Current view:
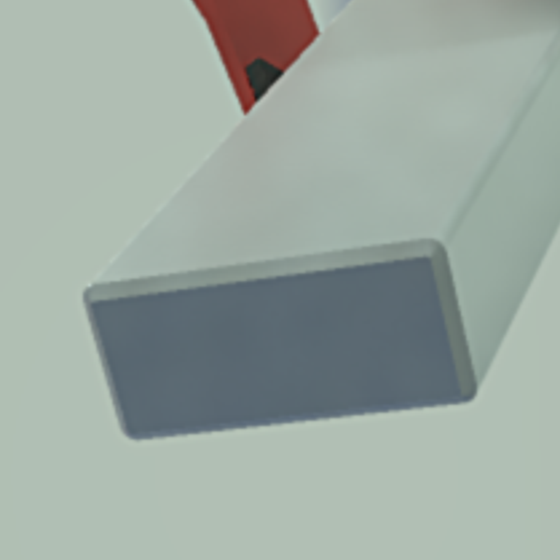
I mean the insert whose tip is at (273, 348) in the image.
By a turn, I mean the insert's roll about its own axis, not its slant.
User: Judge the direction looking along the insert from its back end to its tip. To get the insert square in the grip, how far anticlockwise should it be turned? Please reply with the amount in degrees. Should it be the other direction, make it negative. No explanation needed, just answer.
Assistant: -27
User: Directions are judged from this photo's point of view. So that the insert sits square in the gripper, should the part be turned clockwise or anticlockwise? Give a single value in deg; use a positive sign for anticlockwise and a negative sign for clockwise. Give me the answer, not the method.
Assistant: +27
